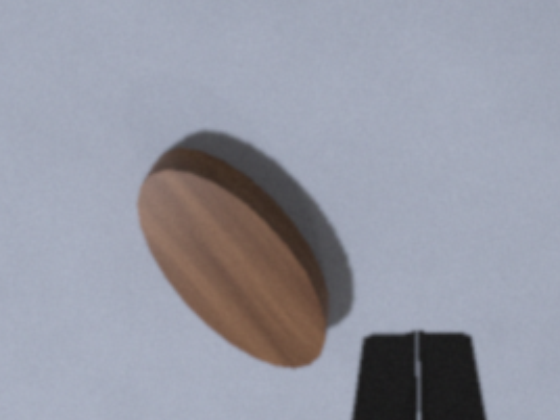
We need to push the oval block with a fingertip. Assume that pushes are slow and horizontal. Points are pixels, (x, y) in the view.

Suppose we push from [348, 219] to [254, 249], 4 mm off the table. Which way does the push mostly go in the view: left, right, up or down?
left

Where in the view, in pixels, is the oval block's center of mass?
[239, 261]

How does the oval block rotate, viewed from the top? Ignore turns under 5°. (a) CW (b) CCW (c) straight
c
